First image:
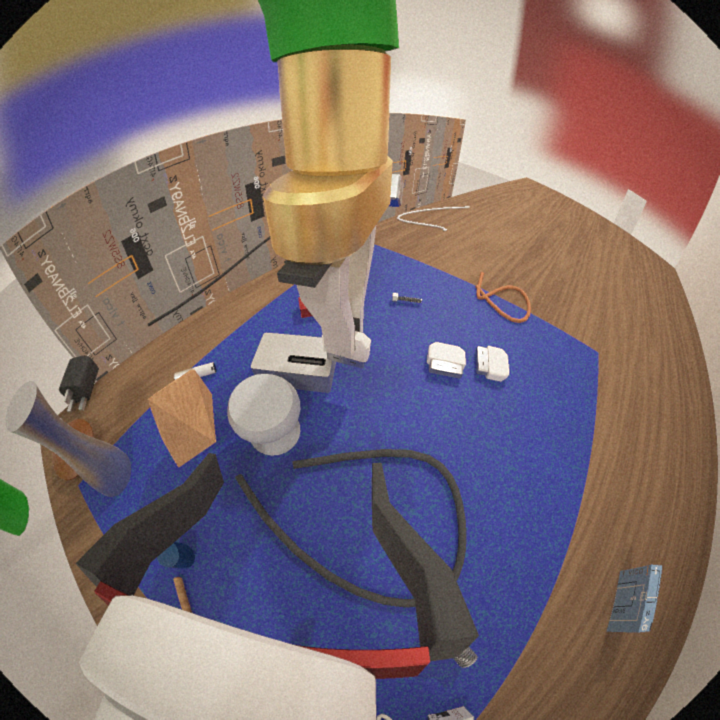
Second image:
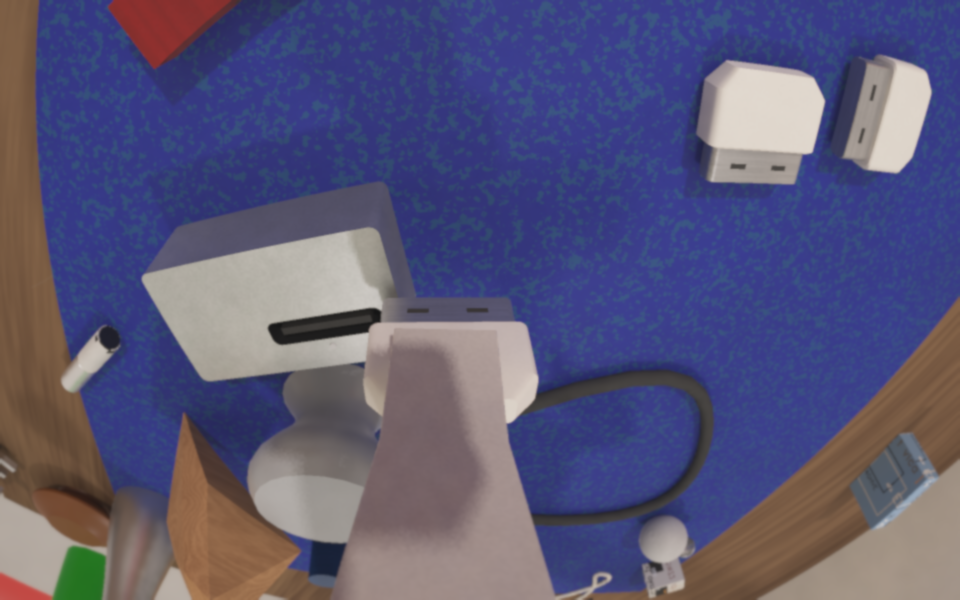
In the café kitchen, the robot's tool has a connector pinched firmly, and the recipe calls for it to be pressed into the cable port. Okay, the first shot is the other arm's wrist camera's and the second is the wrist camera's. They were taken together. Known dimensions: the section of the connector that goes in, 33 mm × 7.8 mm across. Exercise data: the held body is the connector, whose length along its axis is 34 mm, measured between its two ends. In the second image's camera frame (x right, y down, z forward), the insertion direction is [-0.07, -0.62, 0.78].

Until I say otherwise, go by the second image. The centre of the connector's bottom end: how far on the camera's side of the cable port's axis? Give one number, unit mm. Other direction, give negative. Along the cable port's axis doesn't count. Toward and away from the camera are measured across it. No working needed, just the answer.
+13.3

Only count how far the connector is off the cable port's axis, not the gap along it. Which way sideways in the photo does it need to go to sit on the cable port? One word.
left

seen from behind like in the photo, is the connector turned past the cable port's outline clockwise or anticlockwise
clockwise

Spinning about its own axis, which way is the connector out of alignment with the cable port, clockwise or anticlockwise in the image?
It's out clockwise.
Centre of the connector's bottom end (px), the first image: (346, 360)
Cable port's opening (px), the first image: (306, 360)
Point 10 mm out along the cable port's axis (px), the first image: (305, 352)
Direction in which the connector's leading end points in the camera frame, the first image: [-0.04, 0.62, 0.79]
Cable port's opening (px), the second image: (325, 327)
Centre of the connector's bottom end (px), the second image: (446, 308)
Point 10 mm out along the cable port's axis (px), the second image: (319, 352)
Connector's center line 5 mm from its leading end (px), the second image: (447, 321)
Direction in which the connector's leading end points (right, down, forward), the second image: [-0.08, -0.63, 0.77]
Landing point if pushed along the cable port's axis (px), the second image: (446, 302)
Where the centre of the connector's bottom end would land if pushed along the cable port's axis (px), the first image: (346, 362)

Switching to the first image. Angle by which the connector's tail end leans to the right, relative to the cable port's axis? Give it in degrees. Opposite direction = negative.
0

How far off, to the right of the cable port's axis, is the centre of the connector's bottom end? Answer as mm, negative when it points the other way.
+33.7
